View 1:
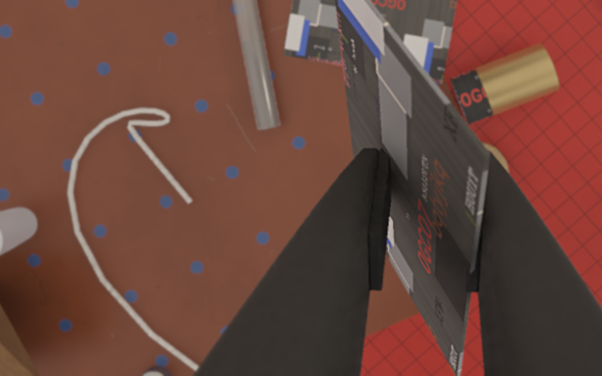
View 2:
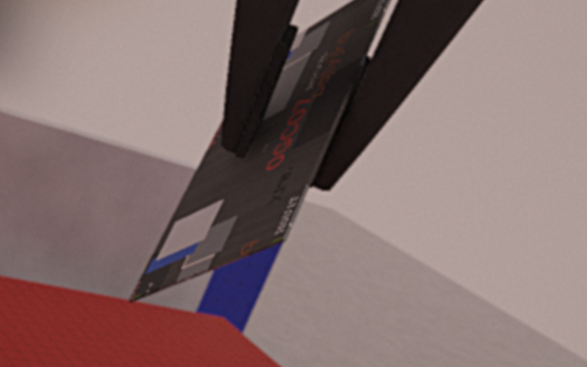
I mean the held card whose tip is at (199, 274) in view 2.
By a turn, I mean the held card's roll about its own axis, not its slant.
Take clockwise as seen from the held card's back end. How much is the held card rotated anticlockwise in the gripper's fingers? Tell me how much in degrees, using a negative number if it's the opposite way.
30
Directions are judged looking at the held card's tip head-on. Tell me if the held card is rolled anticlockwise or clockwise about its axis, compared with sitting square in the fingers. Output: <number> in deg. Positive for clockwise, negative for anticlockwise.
30
